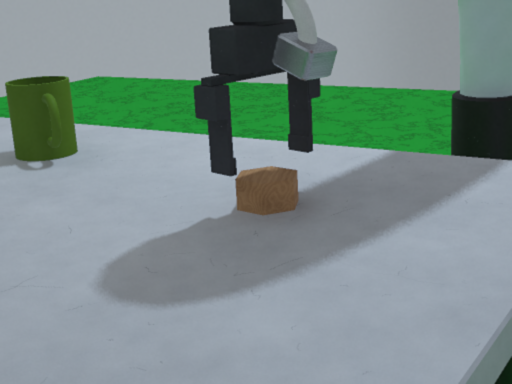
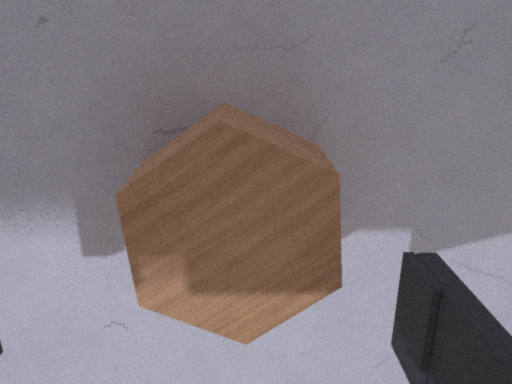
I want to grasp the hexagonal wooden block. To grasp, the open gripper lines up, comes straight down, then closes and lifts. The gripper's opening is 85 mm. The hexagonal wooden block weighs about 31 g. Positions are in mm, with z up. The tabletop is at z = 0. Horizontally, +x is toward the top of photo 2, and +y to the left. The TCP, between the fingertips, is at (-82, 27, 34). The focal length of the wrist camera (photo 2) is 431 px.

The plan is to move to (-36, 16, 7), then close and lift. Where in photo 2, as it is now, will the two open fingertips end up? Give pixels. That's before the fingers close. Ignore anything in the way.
(65, 71) and (424, 72)

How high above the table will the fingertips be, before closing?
7 mm

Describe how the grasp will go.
A finger catches its edge, and pushes it aside.
